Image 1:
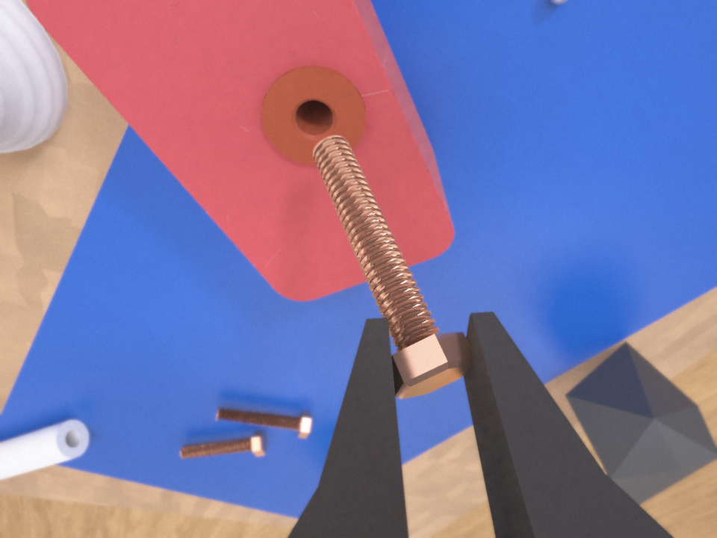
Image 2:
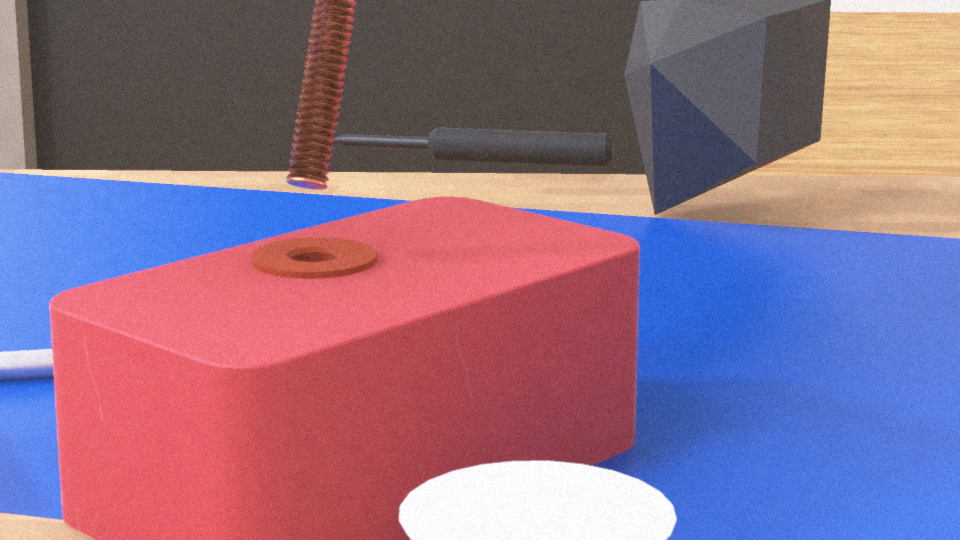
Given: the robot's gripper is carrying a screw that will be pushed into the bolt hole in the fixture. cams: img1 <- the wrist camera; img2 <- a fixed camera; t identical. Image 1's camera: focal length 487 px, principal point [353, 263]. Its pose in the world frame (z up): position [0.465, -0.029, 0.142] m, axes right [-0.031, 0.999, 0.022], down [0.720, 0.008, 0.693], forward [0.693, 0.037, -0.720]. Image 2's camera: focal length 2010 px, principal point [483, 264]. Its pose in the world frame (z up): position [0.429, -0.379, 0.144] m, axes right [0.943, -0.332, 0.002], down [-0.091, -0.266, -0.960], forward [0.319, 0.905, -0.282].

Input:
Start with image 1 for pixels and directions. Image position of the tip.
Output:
[329, 148]
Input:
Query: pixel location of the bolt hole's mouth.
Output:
[314, 119]
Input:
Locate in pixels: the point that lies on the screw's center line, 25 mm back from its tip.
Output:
[375, 246]
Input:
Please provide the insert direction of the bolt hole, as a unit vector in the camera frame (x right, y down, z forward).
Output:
[-0.02, -0.69, 0.72]
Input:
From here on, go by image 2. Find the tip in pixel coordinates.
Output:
[306, 185]
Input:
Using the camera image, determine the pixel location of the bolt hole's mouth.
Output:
[313, 254]
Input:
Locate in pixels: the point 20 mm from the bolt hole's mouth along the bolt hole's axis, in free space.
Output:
[311, 148]
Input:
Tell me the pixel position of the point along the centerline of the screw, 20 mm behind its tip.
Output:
[323, 80]
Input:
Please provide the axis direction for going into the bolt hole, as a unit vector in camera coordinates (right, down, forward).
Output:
[0.00, 0.96, 0.28]
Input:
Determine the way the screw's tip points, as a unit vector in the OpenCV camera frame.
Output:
[-0.14, 0.98, -0.14]
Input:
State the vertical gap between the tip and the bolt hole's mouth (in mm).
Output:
12.2
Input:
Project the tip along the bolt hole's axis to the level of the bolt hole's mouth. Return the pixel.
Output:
[308, 249]
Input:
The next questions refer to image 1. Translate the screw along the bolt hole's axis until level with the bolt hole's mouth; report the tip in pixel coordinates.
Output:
[330, 119]
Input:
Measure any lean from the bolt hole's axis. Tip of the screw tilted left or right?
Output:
Left
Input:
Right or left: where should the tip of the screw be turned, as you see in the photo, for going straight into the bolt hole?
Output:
right
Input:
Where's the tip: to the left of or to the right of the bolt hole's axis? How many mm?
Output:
3.7 mm right
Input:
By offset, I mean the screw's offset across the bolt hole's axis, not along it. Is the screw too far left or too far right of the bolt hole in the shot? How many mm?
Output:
Right, 3.7 mm
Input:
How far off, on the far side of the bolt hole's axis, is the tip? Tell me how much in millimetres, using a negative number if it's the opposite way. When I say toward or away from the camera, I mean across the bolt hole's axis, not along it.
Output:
-0.4
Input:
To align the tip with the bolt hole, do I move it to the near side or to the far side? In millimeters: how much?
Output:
0.4 mm to the far side
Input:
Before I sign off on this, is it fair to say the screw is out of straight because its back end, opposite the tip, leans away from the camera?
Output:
Yes
